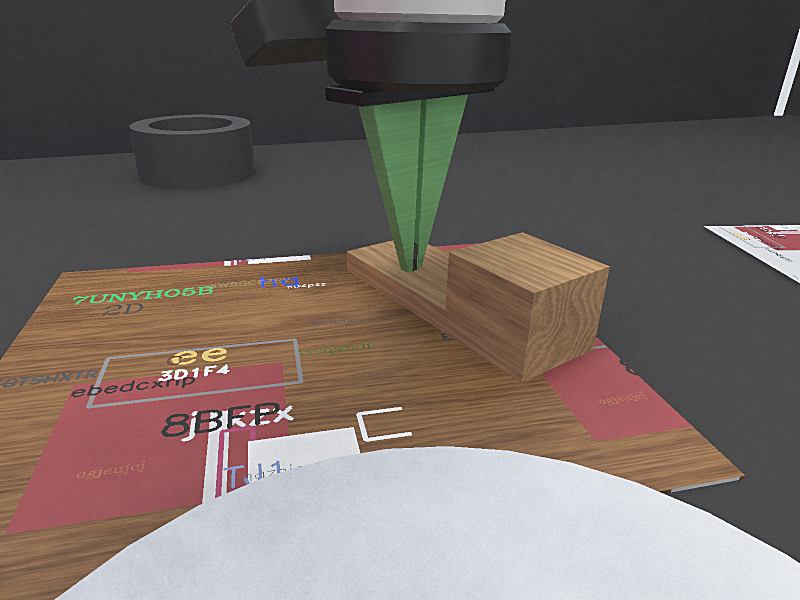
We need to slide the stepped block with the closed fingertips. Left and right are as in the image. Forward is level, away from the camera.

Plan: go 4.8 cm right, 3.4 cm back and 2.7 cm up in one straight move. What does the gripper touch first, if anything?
The stepped block
